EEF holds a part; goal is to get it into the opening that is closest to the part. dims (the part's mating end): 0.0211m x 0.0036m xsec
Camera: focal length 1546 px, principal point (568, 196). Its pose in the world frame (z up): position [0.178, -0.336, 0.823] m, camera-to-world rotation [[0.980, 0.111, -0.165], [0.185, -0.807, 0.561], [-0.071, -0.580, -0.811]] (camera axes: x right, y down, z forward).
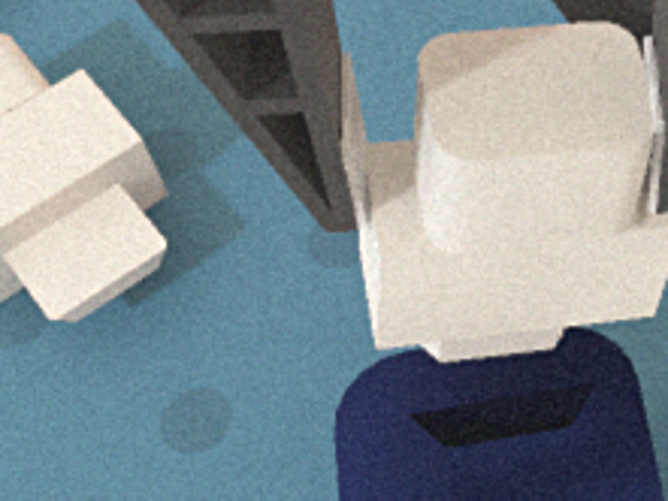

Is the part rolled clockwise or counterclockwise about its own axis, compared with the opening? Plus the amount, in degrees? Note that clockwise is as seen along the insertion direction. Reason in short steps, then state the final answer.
Across its leading end, its midline runs from (423, 352) to (564, 335)
Matched to the opening, that would run from (422, 349) to (565, 338)
So it's rolled about 3° counterclockwise
=> 3 deg counterclockwise
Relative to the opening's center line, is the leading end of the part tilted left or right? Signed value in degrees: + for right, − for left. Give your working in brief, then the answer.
Leading end at (494, 344)
50 mm back along its center line: (534, 112)
If it were straight, that would be at (443, 107)
The difference has a component of 88.3 px right
At about 9.45 px/mm, that's 88.3 / 9.45 = 9.3 mm
Its back end leans asin(9.3 / 50) = 11° that way, so its leading end points left
=> -11
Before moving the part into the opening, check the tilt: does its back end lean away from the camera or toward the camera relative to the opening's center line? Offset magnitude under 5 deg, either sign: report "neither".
neither
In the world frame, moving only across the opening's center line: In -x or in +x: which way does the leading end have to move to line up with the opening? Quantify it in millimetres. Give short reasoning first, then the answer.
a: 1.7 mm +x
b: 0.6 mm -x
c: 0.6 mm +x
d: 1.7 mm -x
Move right ≈ -0.7 mm, along [0.92, 0.39, 0.00]
Move away from the camera ≈ -6.0 mm, along [-0.39, 0.92, 0.00]
x: -0.7 × 0.92 + -6.0 × -0.39 = 1.7 mm
=> a
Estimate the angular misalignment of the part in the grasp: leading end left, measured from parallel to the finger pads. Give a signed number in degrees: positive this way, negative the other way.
+7
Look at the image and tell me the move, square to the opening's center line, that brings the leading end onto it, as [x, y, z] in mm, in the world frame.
[1.7, -5.8, 0.0]
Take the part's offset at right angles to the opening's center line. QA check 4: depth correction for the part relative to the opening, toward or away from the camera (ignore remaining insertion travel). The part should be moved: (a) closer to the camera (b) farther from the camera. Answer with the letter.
a
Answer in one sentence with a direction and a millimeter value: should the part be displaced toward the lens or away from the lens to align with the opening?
It should be displaced 6.0 mm toward the lens.
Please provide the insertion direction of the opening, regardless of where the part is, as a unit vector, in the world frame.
[0.00, 0.00, -1.00]
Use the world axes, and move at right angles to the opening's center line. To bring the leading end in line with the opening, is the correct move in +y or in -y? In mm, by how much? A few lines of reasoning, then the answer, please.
Move right ≈ -0.7 mm, along [0.92, 0.39, 0.00]
Move away from the camera ≈ -6.0 mm, along [-0.39, 0.92, 0.00]
y: -0.7 × 0.39 + -6.0 × 0.92 = -5.8 mm
=> 5.8 mm -y
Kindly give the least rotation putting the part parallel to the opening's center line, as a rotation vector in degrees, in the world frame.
[2, -11, 0]
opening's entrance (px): (505, 417)
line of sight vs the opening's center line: 28 deg
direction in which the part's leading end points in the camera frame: [-0.12, 0.57, 0.81]
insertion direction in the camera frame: [0.07, 0.58, 0.81]
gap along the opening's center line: 9.5 mm
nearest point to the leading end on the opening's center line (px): (498, 384)
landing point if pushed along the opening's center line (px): (502, 378)
